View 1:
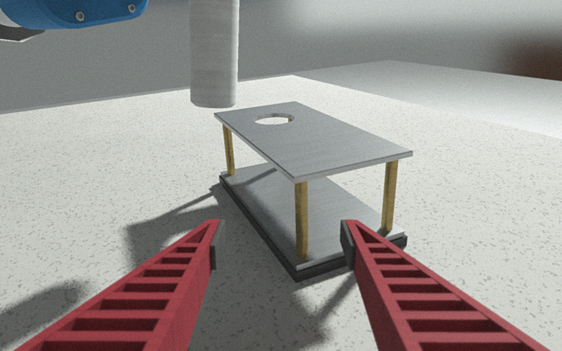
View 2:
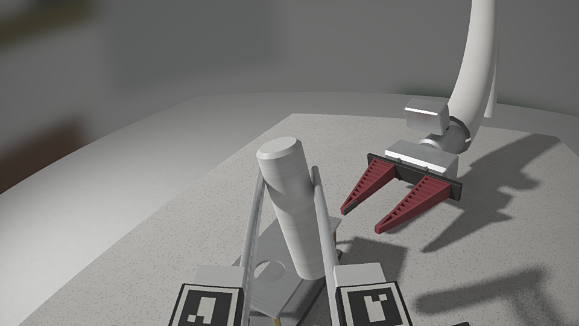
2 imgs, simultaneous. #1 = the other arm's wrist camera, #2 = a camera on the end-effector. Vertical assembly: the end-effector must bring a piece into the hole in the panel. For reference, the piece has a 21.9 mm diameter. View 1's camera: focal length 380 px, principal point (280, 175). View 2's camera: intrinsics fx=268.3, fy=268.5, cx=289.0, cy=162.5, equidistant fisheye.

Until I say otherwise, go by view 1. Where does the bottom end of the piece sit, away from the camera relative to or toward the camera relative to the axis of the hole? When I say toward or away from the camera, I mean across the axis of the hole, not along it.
Toward

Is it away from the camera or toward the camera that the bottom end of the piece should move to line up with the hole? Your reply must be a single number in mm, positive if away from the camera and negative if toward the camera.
+15
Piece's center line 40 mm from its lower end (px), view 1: (214, 15)
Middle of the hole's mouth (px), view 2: (269, 270)
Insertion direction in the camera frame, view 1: [0.04, 0.91, 0.40]
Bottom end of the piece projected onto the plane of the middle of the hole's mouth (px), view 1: (216, 130)

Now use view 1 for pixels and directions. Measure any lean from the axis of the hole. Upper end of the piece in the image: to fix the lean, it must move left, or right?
left

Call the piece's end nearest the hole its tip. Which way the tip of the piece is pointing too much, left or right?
It points too much to the left.
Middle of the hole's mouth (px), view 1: (273, 118)
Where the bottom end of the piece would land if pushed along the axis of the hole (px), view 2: (315, 280)

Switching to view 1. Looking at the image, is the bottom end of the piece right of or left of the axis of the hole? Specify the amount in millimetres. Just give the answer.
Left, 30 mm
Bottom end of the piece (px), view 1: (213, 105)
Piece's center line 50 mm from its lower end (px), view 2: (295, 205)
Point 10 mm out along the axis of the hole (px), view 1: (272, 99)
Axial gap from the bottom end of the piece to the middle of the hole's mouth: 12 mm
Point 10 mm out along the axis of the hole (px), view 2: (266, 260)

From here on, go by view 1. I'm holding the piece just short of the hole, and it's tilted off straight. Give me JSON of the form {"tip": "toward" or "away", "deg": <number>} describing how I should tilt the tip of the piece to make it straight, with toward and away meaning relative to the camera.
{"tip": "away", "deg": 6.1}

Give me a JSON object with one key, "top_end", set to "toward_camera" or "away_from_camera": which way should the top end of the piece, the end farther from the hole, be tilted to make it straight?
{"top_end": "toward_camera"}
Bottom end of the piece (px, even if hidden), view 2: (314, 268)
